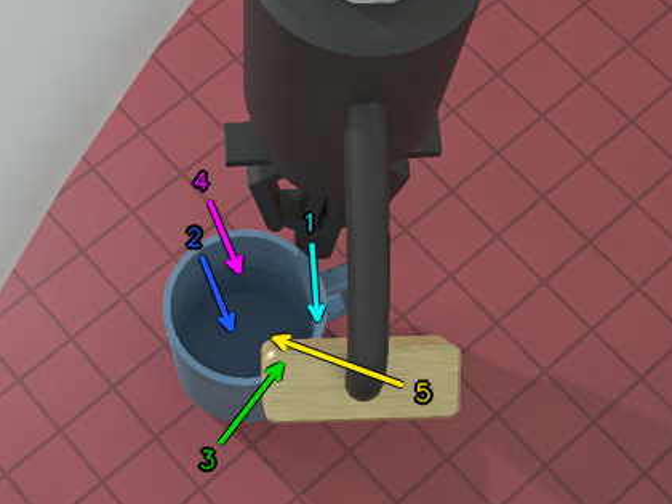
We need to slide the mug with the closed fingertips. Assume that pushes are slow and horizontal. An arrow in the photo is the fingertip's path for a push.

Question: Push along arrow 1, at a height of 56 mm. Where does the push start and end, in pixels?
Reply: From (311, 245) to (317, 319)

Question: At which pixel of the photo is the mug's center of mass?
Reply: (255, 332)

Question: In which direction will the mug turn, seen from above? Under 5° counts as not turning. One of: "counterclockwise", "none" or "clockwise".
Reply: clockwise
